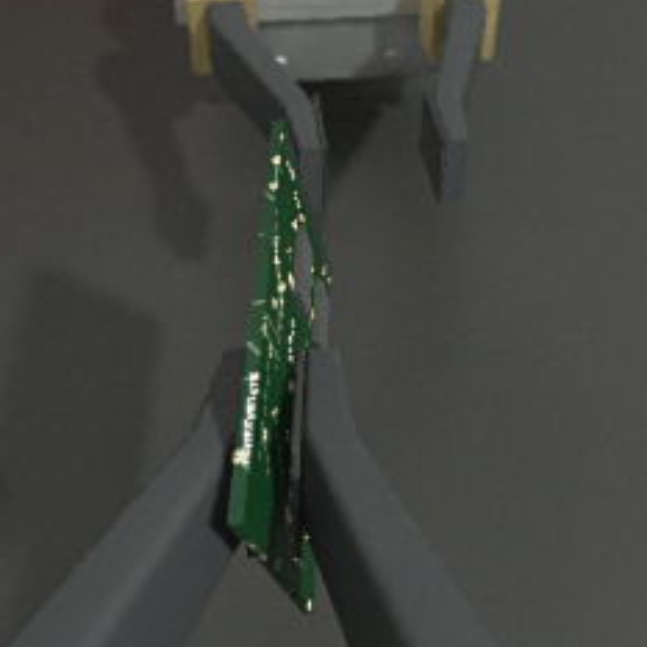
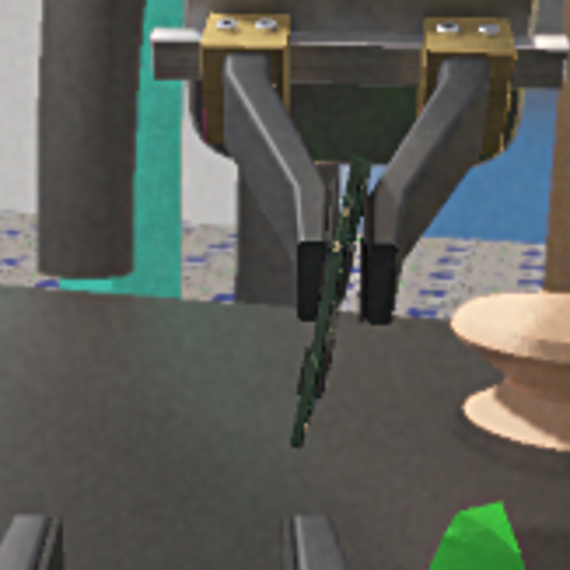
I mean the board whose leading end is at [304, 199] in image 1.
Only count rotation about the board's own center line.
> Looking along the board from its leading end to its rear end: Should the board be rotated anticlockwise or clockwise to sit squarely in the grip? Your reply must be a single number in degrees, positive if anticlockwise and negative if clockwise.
10
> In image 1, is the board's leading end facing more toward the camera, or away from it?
away
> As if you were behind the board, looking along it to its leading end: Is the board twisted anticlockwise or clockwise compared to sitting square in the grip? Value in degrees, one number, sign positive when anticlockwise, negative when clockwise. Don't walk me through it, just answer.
10
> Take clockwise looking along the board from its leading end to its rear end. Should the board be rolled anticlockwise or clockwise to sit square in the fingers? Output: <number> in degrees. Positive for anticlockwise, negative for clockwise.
10
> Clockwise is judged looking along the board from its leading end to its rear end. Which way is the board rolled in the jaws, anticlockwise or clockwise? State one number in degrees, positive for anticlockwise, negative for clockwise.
-10
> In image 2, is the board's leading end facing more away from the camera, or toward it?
toward
